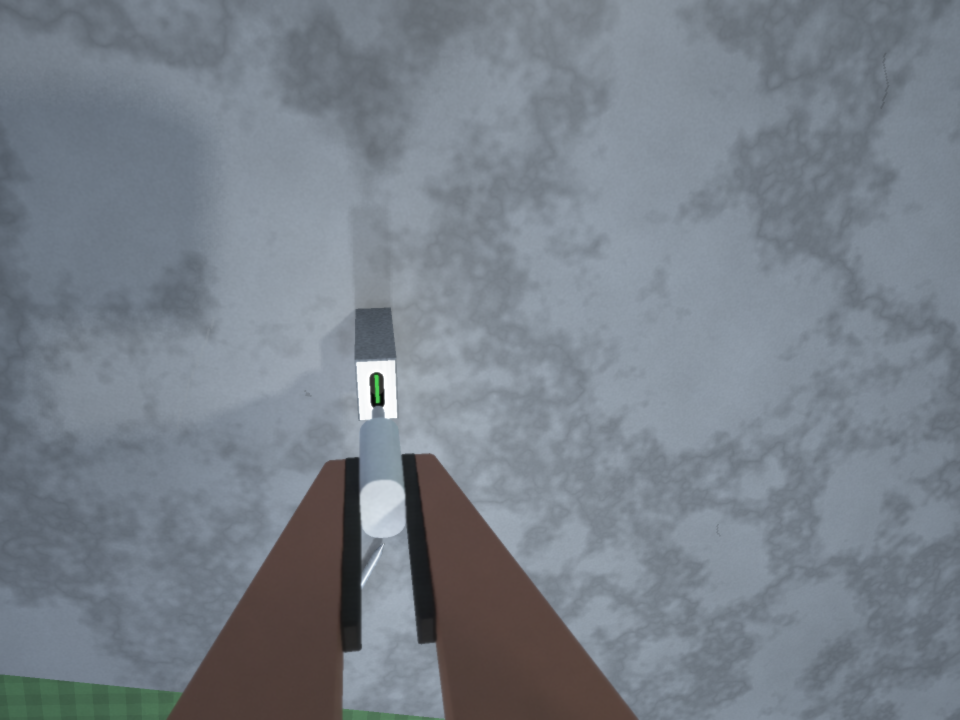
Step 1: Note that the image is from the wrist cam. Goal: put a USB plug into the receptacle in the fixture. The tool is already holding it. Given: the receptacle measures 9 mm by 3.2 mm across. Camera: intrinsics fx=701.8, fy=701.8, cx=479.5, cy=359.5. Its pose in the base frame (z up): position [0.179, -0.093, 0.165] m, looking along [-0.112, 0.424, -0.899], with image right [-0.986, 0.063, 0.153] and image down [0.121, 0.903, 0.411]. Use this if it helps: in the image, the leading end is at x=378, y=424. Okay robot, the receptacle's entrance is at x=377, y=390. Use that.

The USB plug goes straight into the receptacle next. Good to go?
Yes. It's lined up and straight, so guide it straight in.
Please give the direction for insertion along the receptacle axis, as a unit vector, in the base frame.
[0.00, 0.00, -1.00]
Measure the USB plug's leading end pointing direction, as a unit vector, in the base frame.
[0.00, 0.00, -1.00]
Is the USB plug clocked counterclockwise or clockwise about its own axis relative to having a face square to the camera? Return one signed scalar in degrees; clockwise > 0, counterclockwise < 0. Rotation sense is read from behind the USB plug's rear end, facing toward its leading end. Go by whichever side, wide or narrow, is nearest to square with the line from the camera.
0
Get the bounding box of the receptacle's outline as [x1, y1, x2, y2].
[368, 371, 385, 409]
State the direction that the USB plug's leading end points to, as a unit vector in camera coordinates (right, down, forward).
[-0.15, -0.41, 0.90]
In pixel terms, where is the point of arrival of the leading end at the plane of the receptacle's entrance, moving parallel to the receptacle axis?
x=377, y=391
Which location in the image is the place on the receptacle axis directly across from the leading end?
x=378, y=423
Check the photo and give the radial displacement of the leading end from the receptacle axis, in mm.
0.2 mm
